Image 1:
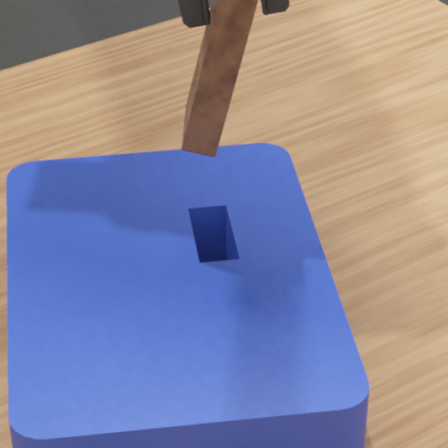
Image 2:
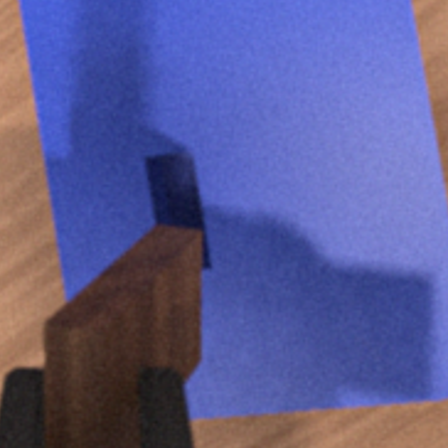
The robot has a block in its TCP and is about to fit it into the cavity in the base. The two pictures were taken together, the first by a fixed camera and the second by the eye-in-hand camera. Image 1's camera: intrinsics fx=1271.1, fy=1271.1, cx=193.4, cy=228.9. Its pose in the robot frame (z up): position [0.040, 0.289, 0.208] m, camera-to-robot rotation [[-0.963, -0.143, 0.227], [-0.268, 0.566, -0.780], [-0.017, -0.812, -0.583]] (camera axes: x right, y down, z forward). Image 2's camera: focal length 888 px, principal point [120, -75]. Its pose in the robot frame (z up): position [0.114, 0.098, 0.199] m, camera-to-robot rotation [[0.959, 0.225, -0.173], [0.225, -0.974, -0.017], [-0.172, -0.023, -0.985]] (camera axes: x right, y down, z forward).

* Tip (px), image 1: [199, 132]
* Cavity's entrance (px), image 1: [213, 233]
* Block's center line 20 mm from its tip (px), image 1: [219, 58]
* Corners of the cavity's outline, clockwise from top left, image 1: [187, 208], [226, 205], [239, 259], [199, 262]
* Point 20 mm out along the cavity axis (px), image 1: [212, 164]
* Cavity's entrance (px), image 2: [177, 212]
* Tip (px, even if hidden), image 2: [180, 290]
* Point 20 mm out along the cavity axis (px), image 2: [165, 246]
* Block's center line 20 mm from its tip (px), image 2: [134, 342]
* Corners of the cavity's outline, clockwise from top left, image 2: [144, 157], [192, 150], [212, 268], [163, 273]
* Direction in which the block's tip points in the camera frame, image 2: [0.40, -0.01, 0.92]
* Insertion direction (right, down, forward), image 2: [0.17, 0.02, 0.98]
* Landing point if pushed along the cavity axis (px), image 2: [193, 239]
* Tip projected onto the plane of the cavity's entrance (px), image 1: [201, 220]
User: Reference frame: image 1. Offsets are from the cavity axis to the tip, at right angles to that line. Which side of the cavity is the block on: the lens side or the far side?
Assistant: the far side
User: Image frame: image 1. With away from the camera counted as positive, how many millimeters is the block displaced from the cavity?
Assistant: 5.3 mm
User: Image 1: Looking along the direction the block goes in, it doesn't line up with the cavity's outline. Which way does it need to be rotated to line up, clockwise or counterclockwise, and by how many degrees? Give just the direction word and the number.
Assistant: counterclockwise 10
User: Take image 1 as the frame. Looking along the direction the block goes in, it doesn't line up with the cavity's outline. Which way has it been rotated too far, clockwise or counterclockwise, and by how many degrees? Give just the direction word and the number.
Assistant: clockwise 10
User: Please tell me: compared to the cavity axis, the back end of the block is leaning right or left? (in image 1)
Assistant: Right
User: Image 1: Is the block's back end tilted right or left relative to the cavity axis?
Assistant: Right
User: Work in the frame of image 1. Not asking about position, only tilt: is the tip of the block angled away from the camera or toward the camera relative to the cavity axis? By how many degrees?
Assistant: 1° toward
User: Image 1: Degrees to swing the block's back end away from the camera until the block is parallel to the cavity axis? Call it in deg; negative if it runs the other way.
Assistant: -1
